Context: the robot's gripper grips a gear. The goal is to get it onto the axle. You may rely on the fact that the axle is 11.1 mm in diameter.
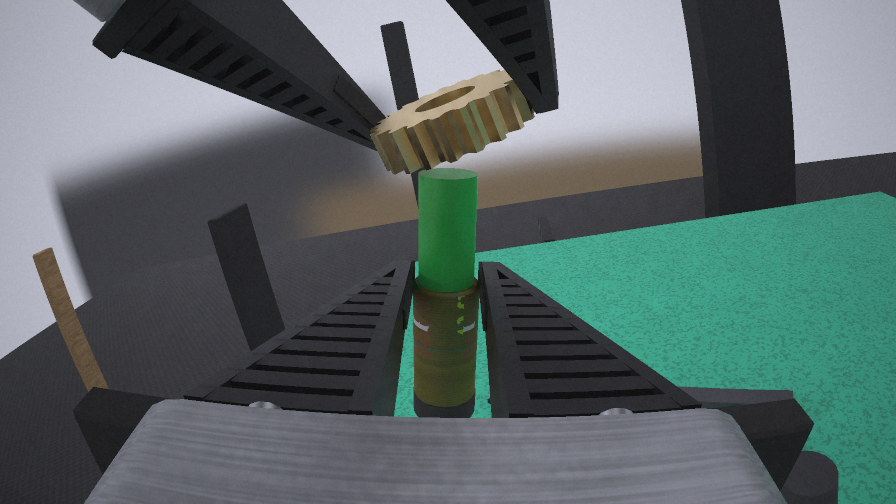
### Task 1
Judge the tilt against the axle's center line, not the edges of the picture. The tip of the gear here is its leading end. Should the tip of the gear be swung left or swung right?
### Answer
It should be swung left.
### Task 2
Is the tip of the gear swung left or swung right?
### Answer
It's swung right.
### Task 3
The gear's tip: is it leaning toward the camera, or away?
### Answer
away
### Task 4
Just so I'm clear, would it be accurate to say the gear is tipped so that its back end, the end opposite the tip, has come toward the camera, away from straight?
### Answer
Yes
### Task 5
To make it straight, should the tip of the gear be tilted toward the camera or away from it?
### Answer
The tip should be tilted 7° toward the camera.
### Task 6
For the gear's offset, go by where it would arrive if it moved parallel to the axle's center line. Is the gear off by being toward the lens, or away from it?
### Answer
Away from the lens, 4.4 mm.
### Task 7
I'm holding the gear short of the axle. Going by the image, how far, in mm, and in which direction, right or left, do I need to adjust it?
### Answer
2.2 mm, left
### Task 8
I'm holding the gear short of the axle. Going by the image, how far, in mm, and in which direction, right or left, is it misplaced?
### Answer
2.2 mm, right
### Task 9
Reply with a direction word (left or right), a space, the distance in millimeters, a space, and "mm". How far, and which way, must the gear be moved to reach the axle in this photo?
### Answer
left 2.2 mm
